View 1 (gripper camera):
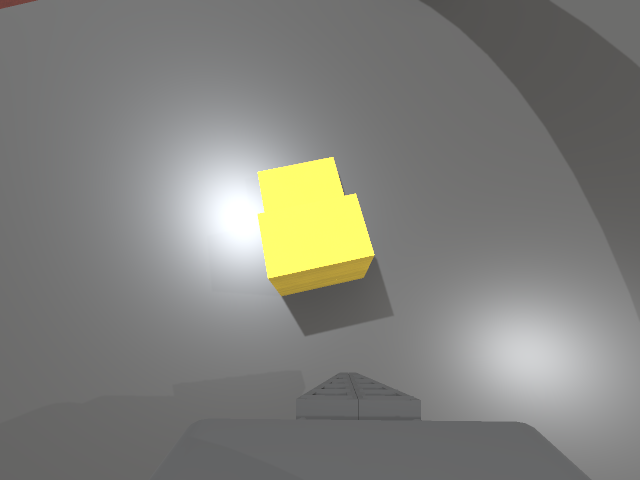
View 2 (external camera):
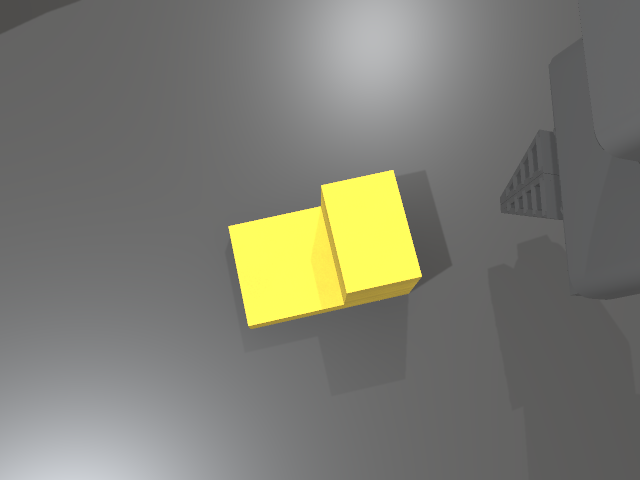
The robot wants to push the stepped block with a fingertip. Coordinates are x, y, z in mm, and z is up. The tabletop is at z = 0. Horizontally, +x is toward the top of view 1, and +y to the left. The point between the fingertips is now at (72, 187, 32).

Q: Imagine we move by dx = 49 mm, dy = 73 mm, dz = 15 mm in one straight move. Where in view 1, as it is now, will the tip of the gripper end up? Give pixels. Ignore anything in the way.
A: (193, 271)

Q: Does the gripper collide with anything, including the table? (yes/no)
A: no

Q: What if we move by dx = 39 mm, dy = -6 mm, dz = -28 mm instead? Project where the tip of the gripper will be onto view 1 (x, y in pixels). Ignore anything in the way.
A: (352, 306)

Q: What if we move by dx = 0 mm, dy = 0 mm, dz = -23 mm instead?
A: (345, 378)
